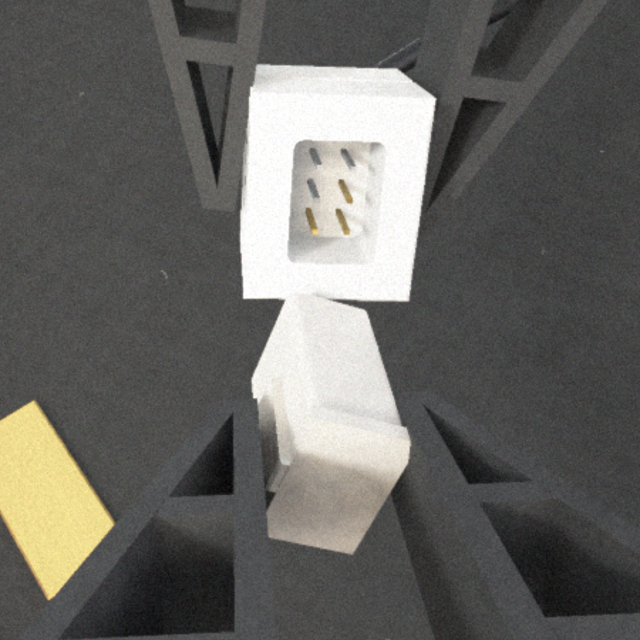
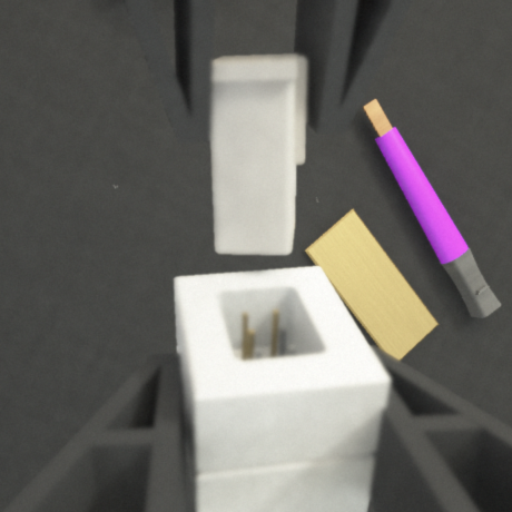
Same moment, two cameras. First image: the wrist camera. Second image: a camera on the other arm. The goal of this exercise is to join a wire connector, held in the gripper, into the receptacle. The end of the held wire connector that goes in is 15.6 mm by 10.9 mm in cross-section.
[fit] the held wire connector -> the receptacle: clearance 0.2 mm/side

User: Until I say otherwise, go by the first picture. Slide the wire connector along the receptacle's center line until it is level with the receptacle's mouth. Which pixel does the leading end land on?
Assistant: [306, 338]

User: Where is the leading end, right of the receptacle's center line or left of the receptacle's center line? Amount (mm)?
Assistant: Left, 8.4 mm

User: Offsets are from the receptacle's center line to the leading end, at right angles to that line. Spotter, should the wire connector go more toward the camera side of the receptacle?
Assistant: Yes

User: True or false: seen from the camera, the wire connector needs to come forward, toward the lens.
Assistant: True

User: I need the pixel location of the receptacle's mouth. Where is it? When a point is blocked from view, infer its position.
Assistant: [335, 204]

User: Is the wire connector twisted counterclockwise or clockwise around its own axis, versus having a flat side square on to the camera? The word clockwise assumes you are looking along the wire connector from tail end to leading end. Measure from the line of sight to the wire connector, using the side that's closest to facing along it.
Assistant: Clockwise

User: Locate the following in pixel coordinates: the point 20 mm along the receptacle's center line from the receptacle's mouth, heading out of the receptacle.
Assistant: [361, 266]

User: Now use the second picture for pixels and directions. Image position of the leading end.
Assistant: [257, 236]

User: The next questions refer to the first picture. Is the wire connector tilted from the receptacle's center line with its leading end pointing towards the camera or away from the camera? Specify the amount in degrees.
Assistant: Towards, 7°

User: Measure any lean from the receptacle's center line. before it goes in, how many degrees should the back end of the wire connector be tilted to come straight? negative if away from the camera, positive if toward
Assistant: +7°

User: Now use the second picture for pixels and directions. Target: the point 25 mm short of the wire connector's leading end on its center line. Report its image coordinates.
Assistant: [255, 63]

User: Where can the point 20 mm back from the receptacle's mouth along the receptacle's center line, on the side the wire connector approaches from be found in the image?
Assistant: [274, 169]

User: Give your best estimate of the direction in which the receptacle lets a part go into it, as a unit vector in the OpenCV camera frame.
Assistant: [0.01, 0.87, 0.50]

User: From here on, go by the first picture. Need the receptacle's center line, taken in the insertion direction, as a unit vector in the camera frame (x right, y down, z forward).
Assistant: [-0.04, -0.43, 0.90]

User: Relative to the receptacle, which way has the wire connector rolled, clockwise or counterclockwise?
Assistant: Clockwise

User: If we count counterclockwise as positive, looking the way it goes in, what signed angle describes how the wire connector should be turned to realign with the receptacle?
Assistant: 17°

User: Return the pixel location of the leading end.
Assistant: [308, 347]

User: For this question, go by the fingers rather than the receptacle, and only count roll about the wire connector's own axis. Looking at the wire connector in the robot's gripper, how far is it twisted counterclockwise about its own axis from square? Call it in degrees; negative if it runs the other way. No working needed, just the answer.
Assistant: -21

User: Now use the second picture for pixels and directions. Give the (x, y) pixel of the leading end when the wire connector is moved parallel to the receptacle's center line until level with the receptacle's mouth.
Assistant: [256, 252]

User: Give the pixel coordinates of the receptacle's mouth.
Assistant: [267, 320]

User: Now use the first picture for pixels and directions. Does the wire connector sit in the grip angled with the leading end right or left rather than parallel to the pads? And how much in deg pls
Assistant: Left, 1°
